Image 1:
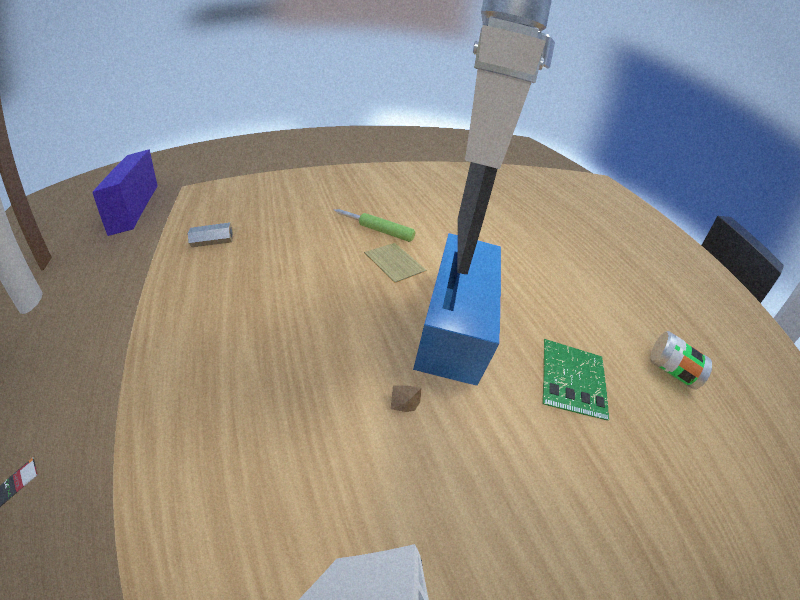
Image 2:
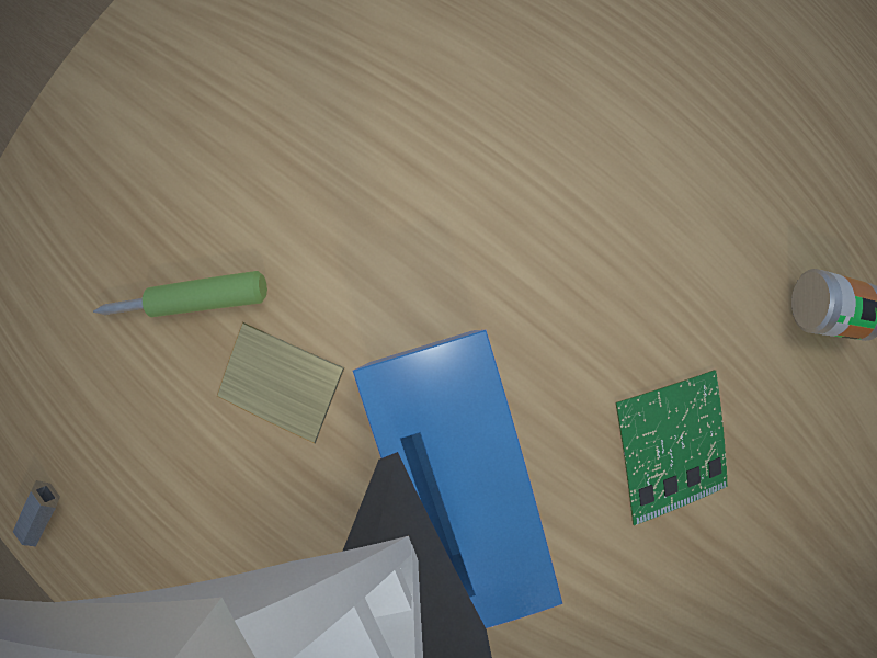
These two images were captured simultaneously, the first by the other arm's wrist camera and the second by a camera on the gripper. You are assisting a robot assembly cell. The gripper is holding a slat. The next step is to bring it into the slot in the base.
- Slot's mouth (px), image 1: [454, 277]
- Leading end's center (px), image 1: [461, 243]
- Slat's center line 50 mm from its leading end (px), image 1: [479, 173]
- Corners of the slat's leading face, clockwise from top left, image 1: [457, 219], [464, 221], [467, 275], [457, 273]
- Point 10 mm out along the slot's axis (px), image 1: [457, 266]
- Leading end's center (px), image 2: [436, 553]
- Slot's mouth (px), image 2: [439, 524]
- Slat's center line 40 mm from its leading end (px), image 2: [439, 636]
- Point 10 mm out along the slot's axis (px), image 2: [440, 536]
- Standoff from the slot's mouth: 27 mm
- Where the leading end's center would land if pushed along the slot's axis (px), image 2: [434, 518]
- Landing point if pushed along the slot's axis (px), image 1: [453, 275]

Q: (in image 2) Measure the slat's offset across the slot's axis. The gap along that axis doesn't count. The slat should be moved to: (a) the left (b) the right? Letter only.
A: b

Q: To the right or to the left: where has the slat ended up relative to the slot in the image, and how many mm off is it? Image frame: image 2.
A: To the left, 2 mm

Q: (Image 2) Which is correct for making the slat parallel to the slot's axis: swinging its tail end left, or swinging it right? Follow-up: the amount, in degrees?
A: 0 deg

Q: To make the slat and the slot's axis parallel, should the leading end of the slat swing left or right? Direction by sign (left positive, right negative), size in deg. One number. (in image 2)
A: 0

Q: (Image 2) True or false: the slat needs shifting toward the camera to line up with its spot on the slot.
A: False

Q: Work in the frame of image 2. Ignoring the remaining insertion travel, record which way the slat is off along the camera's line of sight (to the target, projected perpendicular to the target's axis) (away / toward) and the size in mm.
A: Toward, 2 mm

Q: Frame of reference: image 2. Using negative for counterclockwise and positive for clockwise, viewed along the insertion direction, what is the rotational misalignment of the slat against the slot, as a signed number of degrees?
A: -6°

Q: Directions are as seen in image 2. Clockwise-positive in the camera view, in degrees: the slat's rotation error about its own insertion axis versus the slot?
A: -6°

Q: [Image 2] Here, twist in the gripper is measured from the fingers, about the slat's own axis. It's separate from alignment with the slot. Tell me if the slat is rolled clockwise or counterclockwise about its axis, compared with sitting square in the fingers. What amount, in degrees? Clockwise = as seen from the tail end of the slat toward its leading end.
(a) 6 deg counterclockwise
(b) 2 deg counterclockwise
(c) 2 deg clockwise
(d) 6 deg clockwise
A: a

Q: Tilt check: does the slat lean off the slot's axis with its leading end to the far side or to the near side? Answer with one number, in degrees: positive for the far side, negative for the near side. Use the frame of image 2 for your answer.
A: 0

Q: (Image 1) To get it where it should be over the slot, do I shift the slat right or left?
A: right

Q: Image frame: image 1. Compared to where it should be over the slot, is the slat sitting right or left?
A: left
